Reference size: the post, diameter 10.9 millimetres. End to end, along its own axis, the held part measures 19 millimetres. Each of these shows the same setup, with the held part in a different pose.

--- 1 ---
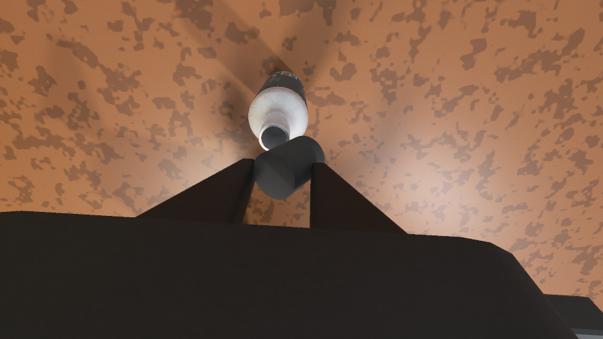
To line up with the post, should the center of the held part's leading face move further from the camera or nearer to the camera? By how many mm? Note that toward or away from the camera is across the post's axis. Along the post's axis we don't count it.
4.2 mm nearer
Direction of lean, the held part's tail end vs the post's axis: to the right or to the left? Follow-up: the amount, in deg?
31° left
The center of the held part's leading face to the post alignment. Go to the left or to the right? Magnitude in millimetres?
11.3 mm left
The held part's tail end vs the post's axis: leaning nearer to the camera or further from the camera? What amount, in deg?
0°
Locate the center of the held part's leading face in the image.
(305, 156)

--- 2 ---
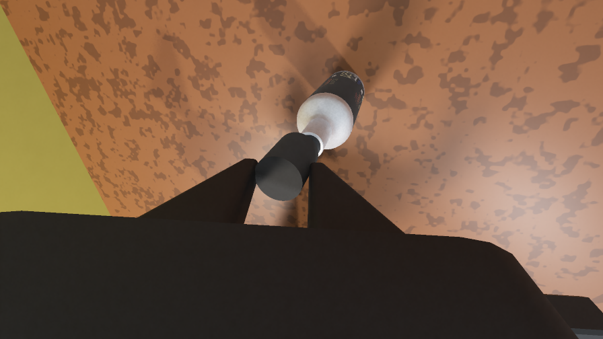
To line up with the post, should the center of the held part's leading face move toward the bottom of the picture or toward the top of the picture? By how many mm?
1.6 mm down
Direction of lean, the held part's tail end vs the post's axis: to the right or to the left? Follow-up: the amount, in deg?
0°
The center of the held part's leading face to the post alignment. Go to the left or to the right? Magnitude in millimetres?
1.6 mm right
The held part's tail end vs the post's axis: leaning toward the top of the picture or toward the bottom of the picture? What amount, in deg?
1° up
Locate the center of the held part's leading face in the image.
(297, 151)

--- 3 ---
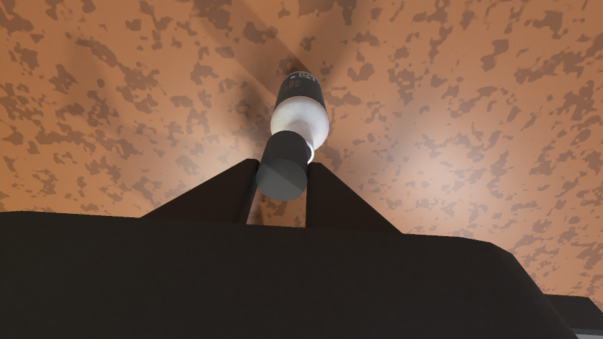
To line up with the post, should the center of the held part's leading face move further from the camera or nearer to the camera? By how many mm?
2.5 mm further
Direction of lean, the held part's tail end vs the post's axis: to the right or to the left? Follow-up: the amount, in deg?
2° left
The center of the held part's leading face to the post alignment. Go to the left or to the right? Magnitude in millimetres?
4.3 mm right
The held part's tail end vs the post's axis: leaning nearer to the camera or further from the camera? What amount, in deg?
2° further
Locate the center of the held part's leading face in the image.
(287, 149)

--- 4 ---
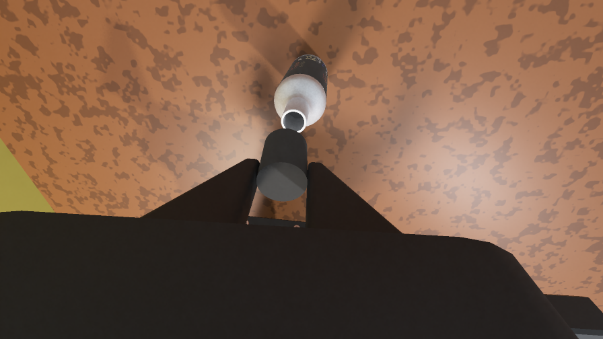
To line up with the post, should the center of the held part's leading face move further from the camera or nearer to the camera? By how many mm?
0.1 mm further
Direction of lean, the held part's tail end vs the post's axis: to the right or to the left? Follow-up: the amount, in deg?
6° right
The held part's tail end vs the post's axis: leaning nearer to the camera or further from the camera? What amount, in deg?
4° further
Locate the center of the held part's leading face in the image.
(285, 146)

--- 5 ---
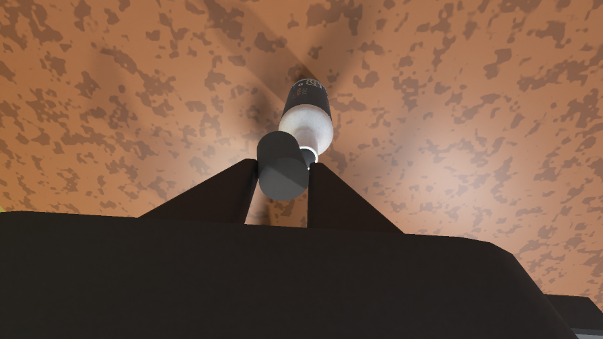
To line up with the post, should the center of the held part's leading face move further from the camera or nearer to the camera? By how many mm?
6.4 mm further
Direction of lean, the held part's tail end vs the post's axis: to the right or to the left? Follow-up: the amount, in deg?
12° right
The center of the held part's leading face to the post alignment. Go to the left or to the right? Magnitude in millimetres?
9.9 mm right
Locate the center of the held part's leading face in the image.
(278, 150)

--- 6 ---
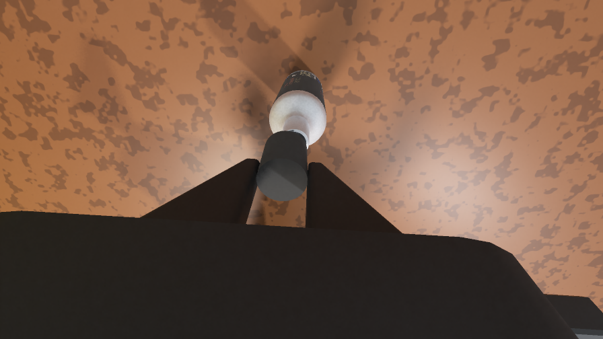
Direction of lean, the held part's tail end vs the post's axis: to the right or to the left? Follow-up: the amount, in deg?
2° right
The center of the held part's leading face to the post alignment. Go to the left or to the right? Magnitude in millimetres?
2.5 mm right
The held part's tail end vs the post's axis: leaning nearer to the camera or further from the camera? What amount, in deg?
3° further
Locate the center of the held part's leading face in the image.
(285, 149)

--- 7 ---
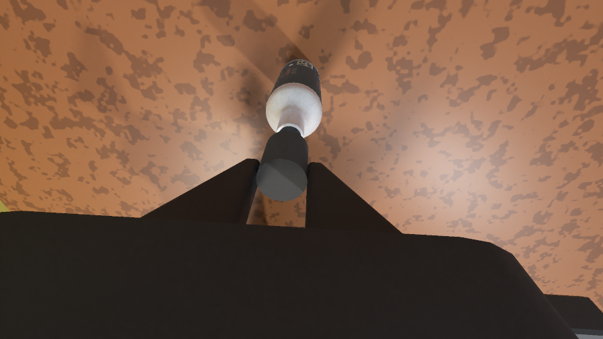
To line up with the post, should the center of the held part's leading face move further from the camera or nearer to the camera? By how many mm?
0.0 mm
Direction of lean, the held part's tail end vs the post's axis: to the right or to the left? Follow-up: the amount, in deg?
0°
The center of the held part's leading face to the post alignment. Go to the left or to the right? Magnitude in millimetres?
0.0 mm
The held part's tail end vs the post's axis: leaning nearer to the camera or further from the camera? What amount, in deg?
0°
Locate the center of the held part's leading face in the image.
(287, 149)

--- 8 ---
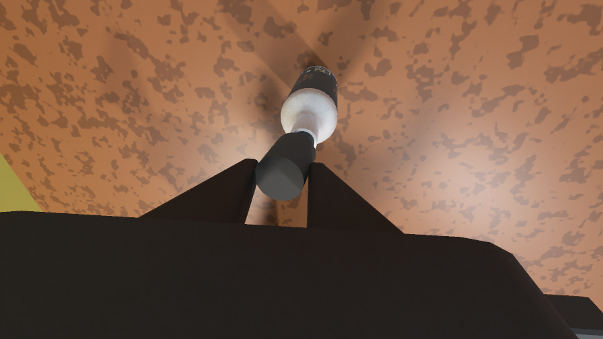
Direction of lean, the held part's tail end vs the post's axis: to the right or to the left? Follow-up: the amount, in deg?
7° left
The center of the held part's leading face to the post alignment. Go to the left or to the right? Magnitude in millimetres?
1.6 mm right
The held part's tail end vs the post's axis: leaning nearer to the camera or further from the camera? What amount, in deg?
1° nearer
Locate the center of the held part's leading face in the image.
(295, 152)
